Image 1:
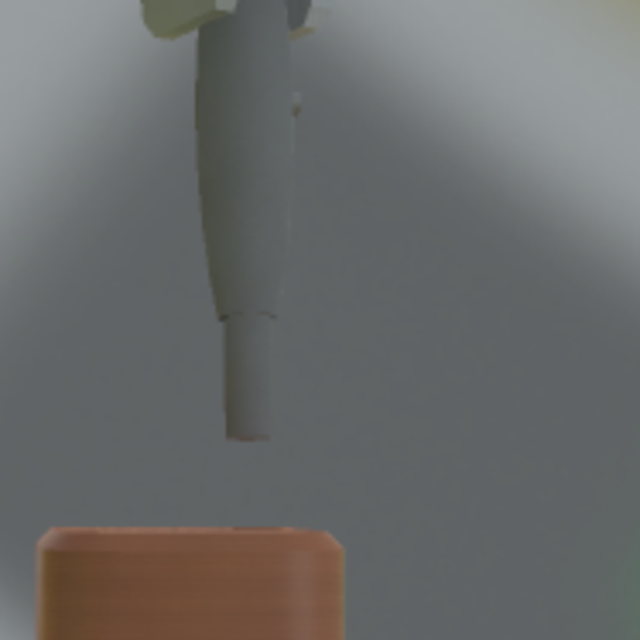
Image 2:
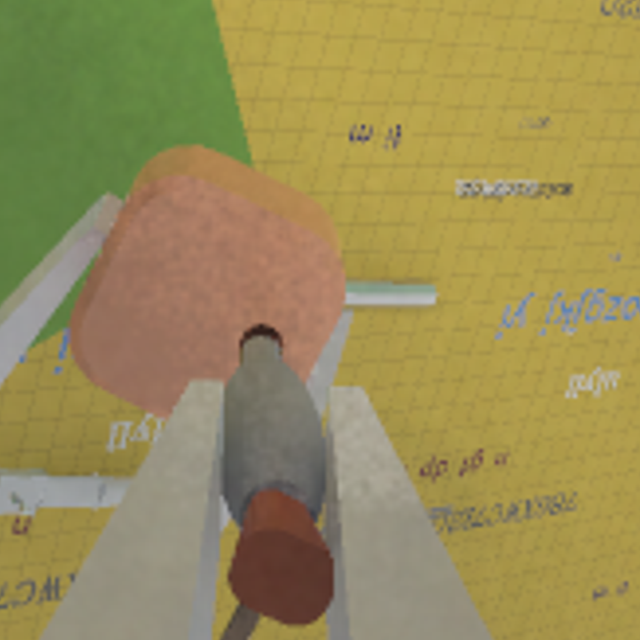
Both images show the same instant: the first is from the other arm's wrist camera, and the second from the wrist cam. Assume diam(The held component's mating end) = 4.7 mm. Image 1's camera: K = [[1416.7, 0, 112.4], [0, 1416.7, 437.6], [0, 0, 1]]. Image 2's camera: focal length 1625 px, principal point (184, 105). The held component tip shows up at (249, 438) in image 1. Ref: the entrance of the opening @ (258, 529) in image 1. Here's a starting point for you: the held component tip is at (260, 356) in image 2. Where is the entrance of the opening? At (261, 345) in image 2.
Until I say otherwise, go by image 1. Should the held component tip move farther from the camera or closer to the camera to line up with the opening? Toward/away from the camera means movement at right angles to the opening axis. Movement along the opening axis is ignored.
closer
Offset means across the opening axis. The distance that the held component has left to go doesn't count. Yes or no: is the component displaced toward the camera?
No
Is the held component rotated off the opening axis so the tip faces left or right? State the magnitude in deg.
0.8° right
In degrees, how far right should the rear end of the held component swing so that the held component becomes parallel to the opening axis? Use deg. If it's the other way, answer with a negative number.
0.8
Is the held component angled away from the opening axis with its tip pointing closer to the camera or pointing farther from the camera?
closer
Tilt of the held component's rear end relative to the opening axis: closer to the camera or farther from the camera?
farther
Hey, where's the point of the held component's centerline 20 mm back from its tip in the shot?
(246, 238)
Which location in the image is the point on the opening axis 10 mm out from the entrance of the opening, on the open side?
(258, 426)
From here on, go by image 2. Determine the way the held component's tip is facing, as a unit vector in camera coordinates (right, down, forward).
[0.02, -0.07, 1.00]
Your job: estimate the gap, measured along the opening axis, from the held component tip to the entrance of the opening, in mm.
8.9
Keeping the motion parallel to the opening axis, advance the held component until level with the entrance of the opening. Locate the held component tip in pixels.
(261, 334)
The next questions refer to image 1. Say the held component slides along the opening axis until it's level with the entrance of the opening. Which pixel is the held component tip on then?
(249, 529)
